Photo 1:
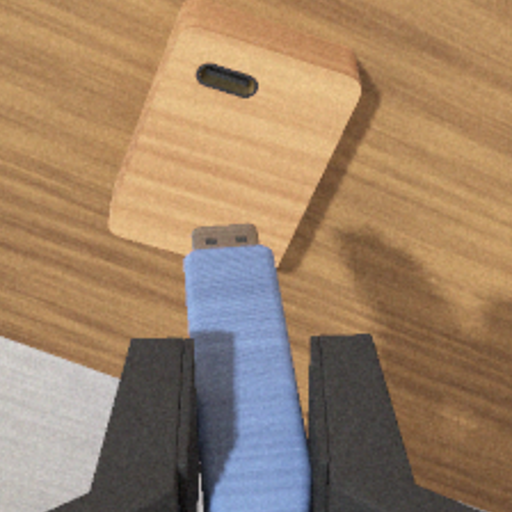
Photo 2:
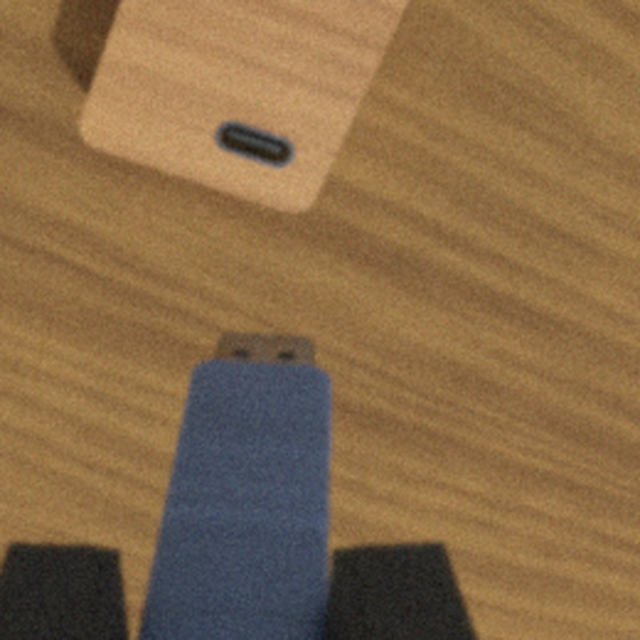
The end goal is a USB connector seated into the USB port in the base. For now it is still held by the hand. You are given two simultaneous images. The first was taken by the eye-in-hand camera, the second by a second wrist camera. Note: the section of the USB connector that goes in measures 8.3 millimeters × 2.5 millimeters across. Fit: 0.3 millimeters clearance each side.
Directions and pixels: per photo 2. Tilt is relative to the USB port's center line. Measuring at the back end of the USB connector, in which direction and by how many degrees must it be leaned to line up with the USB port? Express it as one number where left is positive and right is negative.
-5°

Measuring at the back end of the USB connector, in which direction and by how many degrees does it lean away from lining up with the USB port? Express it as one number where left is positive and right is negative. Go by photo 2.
+5°

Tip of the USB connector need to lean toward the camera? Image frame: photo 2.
Yes

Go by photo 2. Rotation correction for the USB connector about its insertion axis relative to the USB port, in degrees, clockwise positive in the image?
+21
